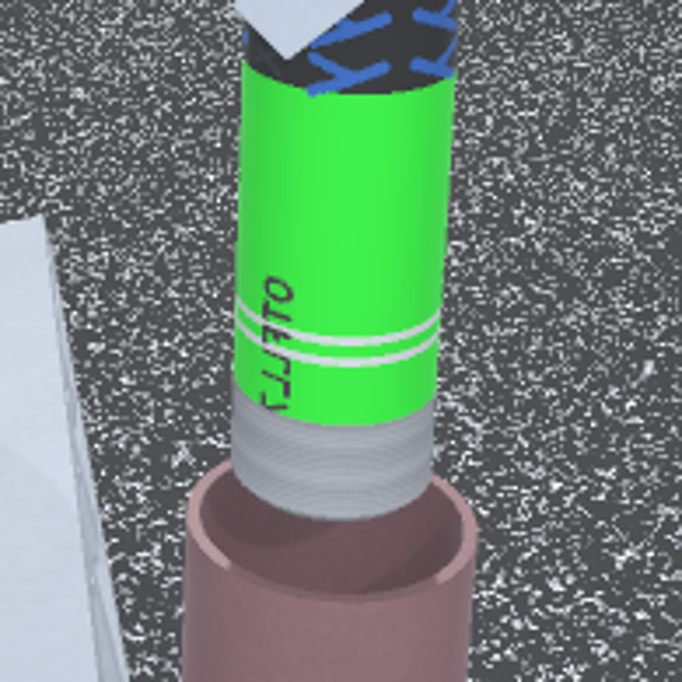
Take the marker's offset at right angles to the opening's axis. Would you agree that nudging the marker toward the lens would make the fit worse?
Yes

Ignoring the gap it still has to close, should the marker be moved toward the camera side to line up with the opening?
No

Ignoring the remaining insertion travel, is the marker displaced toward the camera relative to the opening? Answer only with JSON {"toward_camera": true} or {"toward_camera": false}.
{"toward_camera": true}
